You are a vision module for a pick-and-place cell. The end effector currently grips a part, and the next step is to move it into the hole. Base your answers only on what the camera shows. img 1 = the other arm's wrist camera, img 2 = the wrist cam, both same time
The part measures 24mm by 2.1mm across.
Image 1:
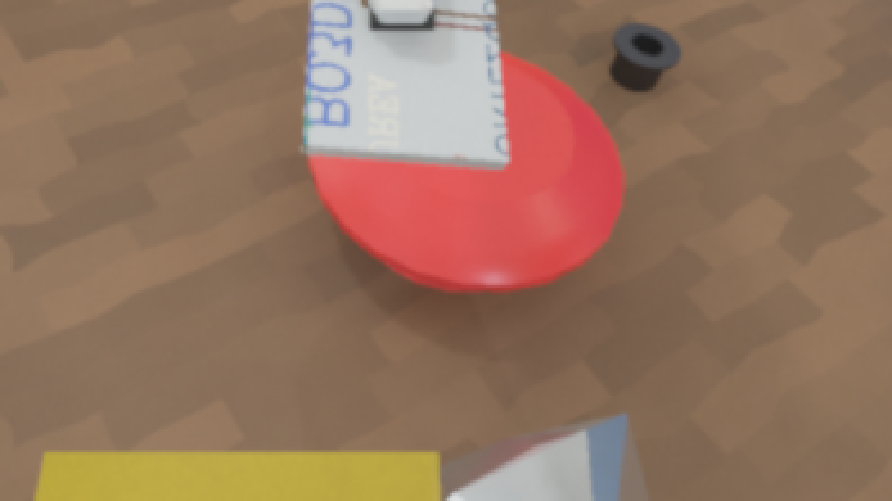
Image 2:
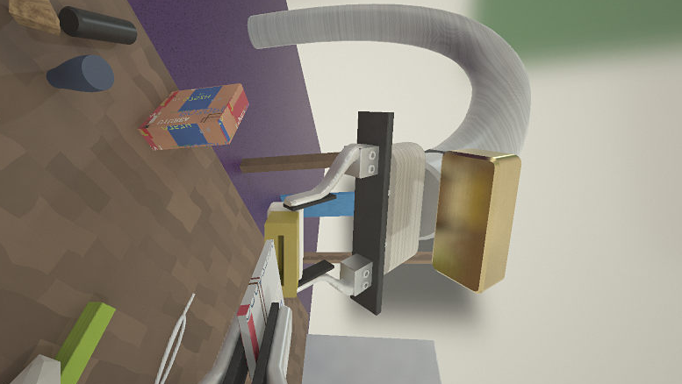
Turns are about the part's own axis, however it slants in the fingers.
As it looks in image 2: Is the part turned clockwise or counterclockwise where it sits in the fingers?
Counterclockwise
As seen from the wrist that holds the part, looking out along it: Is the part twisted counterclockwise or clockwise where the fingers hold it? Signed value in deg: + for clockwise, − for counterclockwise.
-9
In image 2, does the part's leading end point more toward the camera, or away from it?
Away
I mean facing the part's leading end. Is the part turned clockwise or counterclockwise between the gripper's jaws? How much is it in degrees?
9° clockwise
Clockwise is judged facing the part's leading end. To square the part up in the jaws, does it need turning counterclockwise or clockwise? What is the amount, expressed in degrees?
9° counterclockwise
